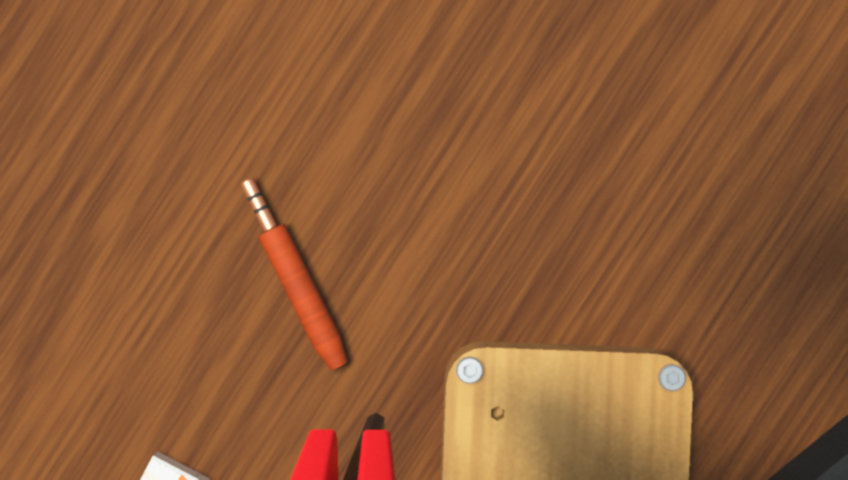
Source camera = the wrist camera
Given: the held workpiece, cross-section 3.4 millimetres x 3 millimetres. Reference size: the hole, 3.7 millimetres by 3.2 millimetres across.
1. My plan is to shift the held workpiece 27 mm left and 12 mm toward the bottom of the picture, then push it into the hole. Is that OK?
No. That move goes the wrong way. Tilt the held workpiece's rear end 3.1 degrees right and 2.6 degrees toward the top of the picture, pivoting on its leading end. Move the held workpiece 27 mm right and 12 mm toward the bottom of the picture. Then guide it straight in.
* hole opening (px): (497, 413)
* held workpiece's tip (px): (376, 421)
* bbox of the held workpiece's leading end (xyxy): [367, 412, 384, 430]
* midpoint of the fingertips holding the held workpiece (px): (351, 469)
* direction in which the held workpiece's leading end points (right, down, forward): [0.04, -0.07, 1.00]
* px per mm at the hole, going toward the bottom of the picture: 4.1
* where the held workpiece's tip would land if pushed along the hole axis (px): (386, 364)
